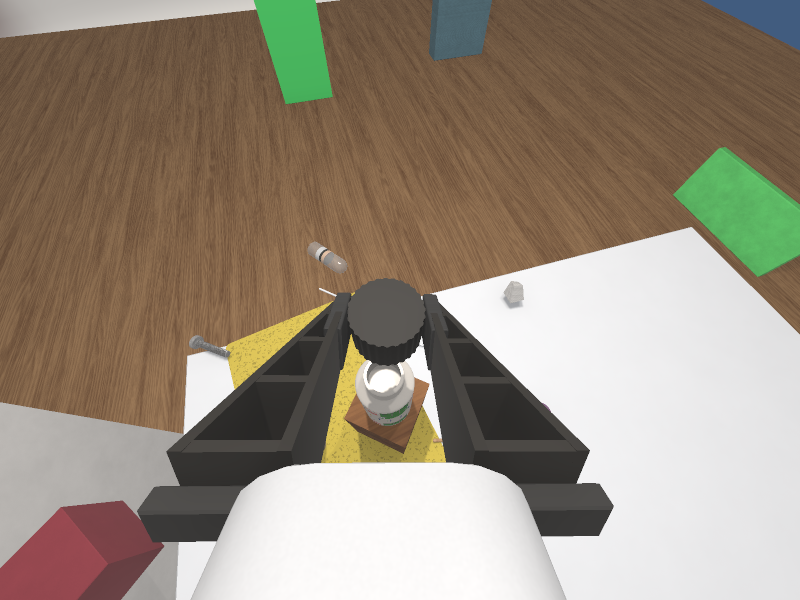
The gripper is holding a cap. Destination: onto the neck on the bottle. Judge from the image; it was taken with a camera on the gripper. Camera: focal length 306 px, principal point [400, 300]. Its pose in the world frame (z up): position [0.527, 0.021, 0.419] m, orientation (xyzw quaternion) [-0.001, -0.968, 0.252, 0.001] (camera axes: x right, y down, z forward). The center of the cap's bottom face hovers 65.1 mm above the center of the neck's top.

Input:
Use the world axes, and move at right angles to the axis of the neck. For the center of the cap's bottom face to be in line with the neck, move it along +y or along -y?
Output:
+y
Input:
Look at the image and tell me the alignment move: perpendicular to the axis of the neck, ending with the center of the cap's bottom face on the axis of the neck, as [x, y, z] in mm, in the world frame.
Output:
[4.6, 4.7, 0.0]
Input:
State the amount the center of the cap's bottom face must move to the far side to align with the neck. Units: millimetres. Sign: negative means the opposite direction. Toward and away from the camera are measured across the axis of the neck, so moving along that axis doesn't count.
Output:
-4
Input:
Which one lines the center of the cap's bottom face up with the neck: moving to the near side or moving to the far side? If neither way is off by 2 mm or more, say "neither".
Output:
Near side
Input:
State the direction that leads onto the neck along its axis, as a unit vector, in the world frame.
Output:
[0.00, 0.00, -1.00]
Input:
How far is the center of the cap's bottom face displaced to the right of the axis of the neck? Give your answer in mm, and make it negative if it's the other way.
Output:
5
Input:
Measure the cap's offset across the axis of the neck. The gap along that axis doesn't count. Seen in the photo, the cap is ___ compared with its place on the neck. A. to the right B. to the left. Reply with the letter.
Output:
A
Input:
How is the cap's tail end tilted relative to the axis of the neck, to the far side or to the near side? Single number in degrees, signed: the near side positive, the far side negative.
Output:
-1
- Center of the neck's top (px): [383, 374]
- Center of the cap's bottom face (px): [387, 332]
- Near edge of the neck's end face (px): [386, 395]
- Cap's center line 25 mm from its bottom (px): [386, 310]
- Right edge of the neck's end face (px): [403, 372]
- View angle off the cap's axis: 24°
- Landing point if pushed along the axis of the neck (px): [390, 368]
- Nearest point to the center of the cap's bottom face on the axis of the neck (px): [378, 341]
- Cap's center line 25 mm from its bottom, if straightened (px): [385, 311]
